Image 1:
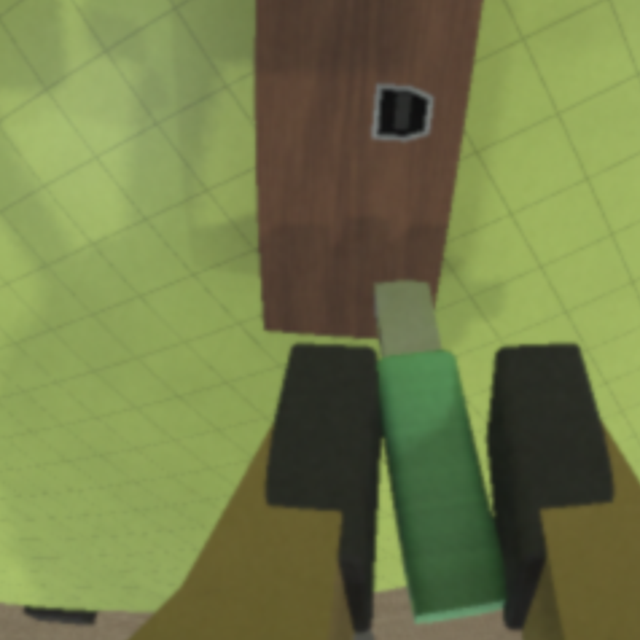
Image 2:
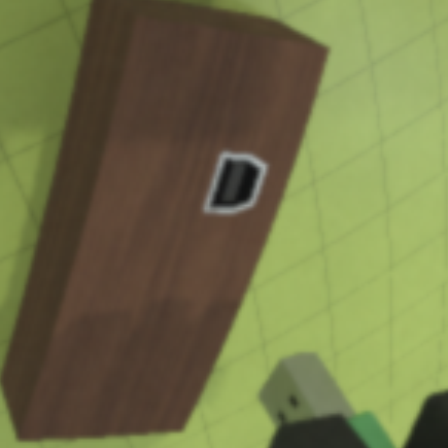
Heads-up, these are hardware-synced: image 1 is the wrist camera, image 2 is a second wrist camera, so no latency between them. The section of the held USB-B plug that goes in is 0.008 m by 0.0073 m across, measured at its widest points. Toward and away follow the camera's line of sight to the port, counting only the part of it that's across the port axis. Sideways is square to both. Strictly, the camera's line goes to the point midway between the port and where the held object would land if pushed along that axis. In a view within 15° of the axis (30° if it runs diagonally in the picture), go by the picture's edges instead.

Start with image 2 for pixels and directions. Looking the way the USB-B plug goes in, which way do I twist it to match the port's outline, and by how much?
Clockwise, 5°
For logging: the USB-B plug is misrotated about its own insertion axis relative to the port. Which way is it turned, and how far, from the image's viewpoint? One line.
counterclockwise 5 degrees
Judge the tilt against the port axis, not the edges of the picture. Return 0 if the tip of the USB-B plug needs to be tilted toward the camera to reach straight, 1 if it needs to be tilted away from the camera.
1
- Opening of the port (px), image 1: (402,113)
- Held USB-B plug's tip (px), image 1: (401,296)
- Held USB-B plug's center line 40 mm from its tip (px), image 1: (455,583)
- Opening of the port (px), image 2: (236,184)
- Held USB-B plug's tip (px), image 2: (287,370)
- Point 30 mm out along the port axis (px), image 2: (347,296)
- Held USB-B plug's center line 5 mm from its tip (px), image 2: (305,398)
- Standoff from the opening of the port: 26 mm
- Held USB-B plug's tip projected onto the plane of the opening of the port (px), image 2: (209,267)
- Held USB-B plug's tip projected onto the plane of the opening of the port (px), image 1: (397,191)
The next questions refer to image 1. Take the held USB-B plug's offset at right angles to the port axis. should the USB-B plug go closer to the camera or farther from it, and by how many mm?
closer to the camera, 15 mm
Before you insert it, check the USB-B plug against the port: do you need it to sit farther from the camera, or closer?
Closer
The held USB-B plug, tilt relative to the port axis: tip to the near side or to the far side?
Near side
